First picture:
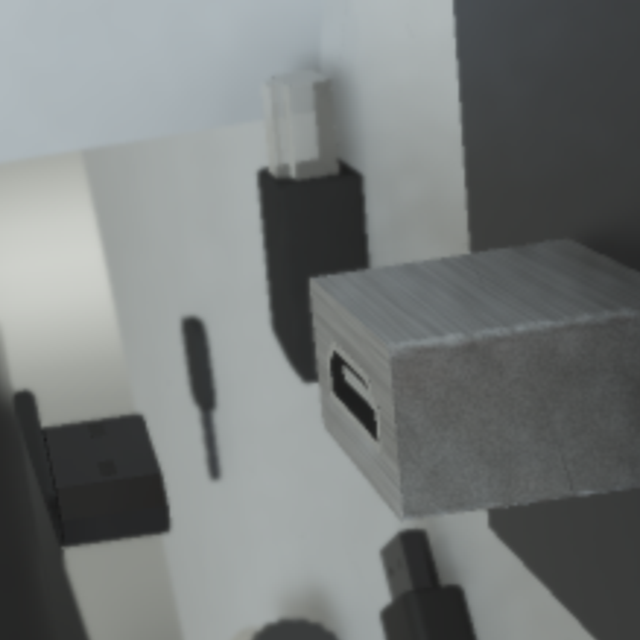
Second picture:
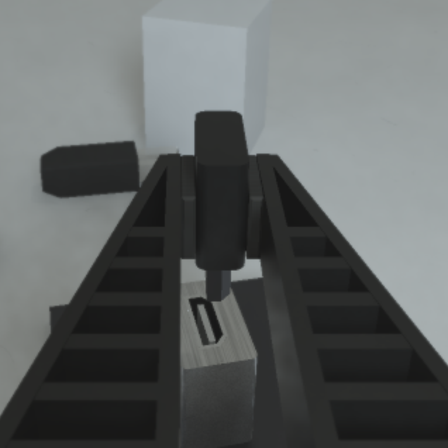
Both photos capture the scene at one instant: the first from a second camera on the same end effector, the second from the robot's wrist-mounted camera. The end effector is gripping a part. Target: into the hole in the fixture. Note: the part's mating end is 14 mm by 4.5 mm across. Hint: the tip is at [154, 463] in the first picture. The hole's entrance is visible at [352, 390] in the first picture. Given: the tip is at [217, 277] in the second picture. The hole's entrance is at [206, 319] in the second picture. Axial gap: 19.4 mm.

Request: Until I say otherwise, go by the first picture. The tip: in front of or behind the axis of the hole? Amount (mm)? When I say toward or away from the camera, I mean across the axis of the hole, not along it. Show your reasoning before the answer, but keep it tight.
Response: The first picture: tip at [154, 463], hole at [352, 390]
The second picture: tip at [217, 277], hole at [206, 319]
Let g be the gap along the axis, d the offset away from the first picture's camera, and s the offset downward in the first picture
s ≈ 3.8 mm
In the first picture it looks 16.9 mm out along the axis: 0.97 g + 0.23 d = 16.9
In the second picture it looks 1.9 mm across the axis (right is positive): -0.57 d - 0.82 s = 1.9
Solving: g = 19.5 mm, d = -8.8 mm
Final answer: in front, 8.8 mm
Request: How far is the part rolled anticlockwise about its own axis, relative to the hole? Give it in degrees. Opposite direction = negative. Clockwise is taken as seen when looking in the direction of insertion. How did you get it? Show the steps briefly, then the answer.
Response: Across its tip, its midline runs from [152, 441] to [157, 485]
Matched to the hole, that would run from [151, 439] to [157, 488]
So it's rolled about 12° clockwise
Final answer: -12
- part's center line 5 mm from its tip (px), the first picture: [96, 472]
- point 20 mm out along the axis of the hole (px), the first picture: [131, 423]
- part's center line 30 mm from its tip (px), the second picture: [220, 138]
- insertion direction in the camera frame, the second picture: [0.00, 0.90, 0.44]
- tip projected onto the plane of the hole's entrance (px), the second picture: [214, 352]
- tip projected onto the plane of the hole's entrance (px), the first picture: [385, 430]
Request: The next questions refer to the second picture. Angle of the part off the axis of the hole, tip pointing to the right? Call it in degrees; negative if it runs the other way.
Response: 0
